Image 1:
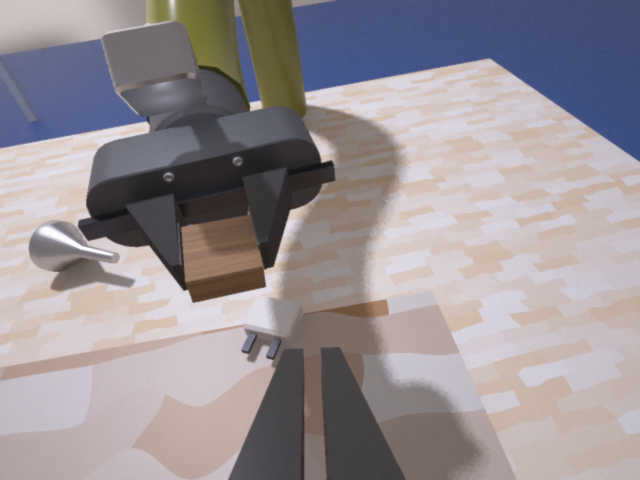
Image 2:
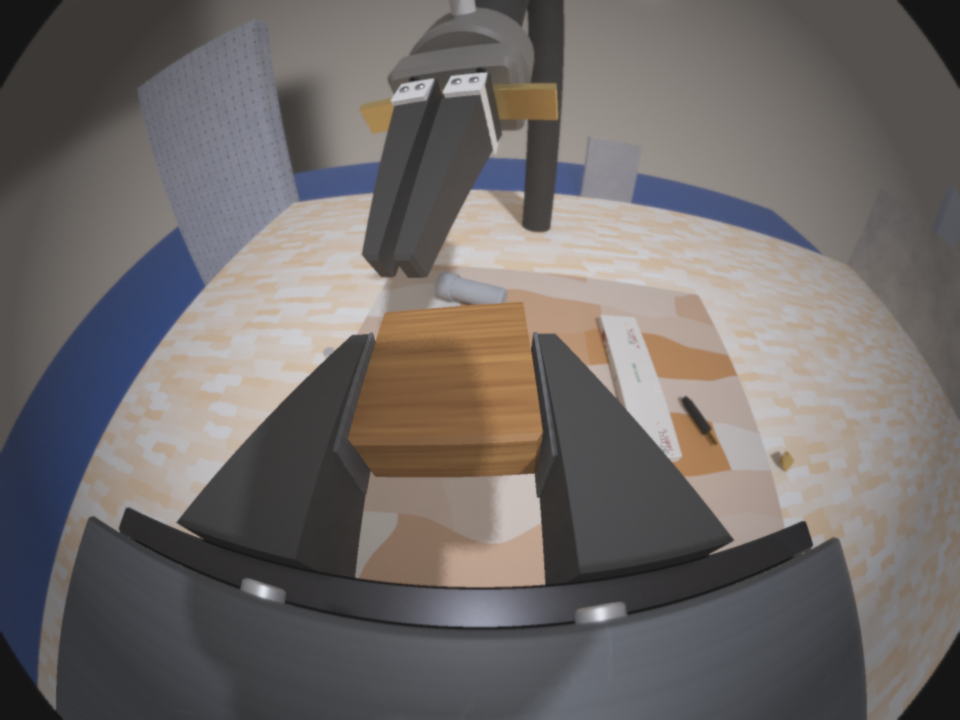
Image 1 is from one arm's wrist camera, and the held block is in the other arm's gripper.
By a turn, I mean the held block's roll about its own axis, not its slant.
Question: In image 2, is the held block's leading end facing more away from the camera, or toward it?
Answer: away

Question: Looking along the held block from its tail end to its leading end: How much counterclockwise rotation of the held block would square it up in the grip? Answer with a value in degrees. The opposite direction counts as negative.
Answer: -5

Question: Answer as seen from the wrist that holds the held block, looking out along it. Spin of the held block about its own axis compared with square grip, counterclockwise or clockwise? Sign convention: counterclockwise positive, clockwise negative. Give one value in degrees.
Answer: 5
